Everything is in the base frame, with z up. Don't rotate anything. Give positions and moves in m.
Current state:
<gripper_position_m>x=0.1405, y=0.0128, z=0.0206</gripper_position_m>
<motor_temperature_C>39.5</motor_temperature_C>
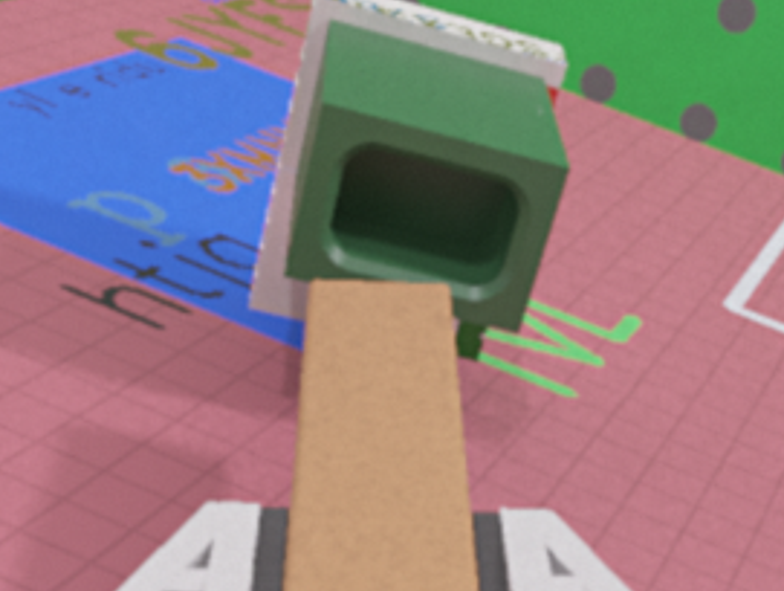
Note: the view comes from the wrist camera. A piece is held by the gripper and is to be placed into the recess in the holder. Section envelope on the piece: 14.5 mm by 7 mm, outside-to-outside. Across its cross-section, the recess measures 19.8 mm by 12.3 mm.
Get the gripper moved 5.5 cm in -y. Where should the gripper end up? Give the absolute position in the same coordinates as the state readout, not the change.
x=0.1405, y=-0.0422, z=0.0206
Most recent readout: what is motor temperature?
39.5 C
